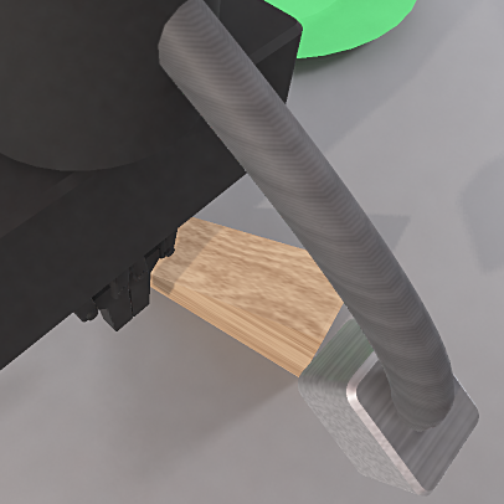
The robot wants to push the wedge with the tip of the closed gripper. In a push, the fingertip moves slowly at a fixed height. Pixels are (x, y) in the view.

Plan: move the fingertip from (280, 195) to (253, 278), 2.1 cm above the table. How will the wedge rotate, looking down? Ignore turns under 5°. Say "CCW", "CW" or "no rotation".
no rotation

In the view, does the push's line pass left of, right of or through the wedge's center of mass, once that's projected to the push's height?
Through it
